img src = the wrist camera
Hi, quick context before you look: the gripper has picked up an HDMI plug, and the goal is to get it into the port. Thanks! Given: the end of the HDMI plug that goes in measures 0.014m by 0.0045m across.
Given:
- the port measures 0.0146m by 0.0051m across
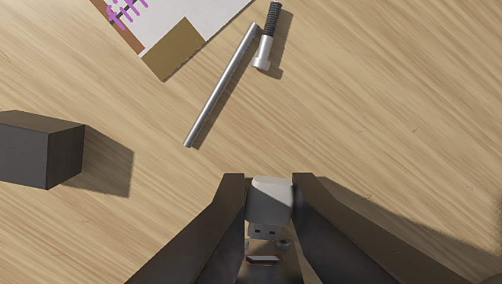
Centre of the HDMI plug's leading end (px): [263, 236]
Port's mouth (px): [263, 259]
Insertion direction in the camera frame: [-0.01, 0.98, 0.22]
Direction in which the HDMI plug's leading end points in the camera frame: [-0.14, 0.94, 0.31]

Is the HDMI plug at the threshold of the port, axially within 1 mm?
No
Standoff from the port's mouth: 7.1 mm
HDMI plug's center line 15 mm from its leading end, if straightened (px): [263, 205]
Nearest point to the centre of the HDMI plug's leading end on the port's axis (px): [263, 244]
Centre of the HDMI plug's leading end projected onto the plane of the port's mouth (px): [262, 251]

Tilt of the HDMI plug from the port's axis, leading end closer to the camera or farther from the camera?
Farther

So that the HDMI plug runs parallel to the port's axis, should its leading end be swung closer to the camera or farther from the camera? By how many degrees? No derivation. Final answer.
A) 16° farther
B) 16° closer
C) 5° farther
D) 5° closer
D

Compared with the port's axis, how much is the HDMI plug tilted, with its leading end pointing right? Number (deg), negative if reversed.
-8

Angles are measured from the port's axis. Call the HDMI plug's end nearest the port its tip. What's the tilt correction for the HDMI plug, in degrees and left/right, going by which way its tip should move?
8° right

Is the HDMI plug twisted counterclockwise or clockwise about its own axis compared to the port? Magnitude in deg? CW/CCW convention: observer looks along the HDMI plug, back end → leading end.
1° counterclockwise

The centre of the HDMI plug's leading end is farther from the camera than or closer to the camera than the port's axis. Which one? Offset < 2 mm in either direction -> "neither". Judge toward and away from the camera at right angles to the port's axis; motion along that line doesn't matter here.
Farther
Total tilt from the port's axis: 10°
